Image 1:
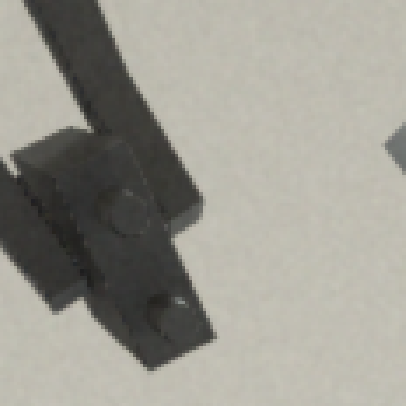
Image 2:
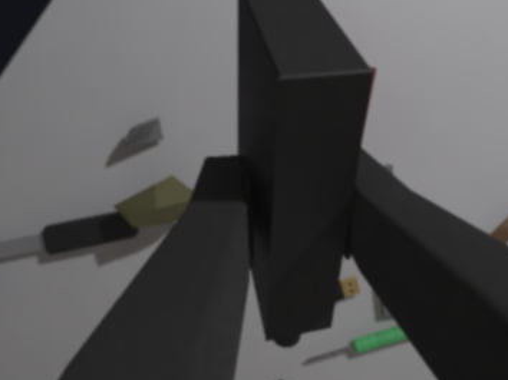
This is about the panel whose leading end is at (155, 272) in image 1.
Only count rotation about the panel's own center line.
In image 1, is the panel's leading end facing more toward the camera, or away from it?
Toward

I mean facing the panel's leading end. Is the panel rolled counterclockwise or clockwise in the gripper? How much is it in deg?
7 degrees clockwise
